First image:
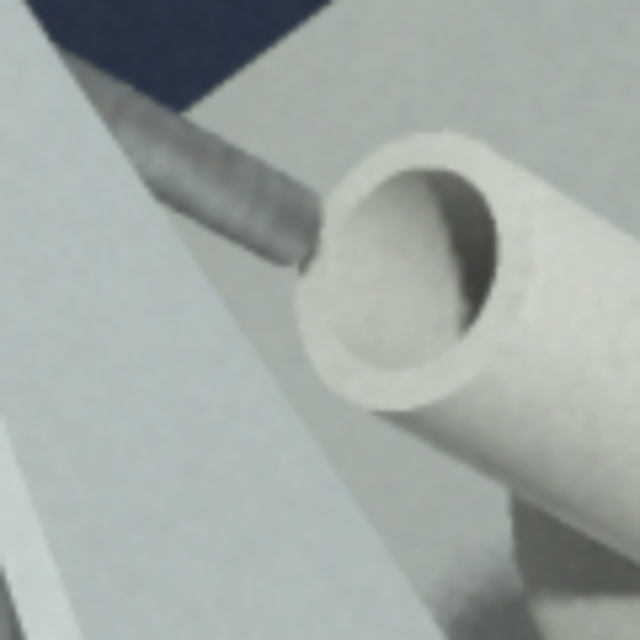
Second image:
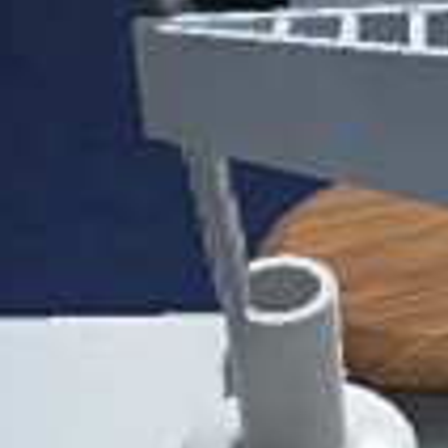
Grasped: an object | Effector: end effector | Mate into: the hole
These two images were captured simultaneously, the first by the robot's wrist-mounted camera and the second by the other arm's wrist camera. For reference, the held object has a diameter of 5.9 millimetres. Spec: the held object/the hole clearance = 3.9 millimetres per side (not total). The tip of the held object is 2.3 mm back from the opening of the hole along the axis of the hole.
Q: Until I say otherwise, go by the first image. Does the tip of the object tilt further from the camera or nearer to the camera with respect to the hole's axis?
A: nearer
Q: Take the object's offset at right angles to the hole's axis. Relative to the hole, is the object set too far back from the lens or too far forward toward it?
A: Too far back from the lens, 8.2 mm.
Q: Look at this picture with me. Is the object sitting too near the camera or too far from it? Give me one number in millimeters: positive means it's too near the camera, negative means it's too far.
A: -8.2 mm
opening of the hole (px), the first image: (407, 266)
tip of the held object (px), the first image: (293, 226)
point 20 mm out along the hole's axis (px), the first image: (180, 130)
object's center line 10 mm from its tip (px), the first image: (177, 162)
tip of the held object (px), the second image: (238, 299)
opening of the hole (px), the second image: (278, 288)
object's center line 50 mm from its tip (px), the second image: (171, 13)
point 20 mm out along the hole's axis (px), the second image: (266, 181)
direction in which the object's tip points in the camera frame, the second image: [0.07, 0.71, 0.70]
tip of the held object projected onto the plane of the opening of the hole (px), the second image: (239, 311)
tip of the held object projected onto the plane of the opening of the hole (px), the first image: (317, 241)
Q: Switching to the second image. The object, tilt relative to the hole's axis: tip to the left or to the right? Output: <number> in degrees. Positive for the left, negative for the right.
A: -4
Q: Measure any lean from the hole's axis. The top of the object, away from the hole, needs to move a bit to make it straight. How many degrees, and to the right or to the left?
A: 4° to the right
